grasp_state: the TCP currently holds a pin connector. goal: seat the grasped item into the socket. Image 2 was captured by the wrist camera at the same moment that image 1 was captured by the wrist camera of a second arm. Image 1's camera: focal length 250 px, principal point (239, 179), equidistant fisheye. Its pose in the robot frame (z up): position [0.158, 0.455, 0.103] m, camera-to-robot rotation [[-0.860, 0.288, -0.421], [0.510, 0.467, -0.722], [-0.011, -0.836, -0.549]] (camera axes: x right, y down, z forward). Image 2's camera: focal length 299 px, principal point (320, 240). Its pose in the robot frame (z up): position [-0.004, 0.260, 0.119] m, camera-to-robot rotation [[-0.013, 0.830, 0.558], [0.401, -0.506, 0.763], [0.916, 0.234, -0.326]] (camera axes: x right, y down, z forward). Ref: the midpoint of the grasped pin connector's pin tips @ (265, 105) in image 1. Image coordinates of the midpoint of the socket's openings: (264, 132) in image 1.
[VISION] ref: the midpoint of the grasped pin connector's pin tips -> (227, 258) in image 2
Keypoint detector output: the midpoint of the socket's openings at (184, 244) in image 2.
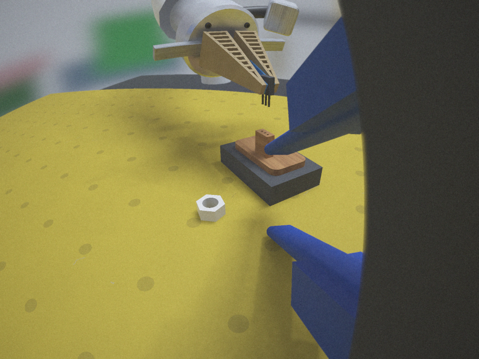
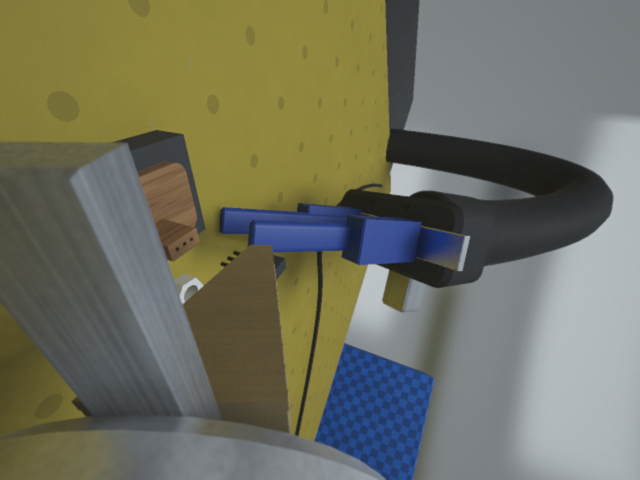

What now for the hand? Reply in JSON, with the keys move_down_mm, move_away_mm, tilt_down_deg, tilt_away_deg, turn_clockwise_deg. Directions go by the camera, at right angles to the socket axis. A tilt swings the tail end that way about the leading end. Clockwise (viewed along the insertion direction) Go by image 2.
{"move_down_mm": -0.1, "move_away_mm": 0.0, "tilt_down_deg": 0, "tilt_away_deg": 0, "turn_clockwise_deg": 0}
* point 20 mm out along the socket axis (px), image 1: (265, 105)
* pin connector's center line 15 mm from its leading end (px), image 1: (266, 83)
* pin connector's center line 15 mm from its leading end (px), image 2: (264, 269)
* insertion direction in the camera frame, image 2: [-0.92, -0.23, 0.33]
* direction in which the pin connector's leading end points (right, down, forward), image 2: [-0.92, -0.23, 0.33]
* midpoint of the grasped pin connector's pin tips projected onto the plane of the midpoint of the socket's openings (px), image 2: (184, 244)
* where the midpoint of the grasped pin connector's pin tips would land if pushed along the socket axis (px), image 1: (264, 132)
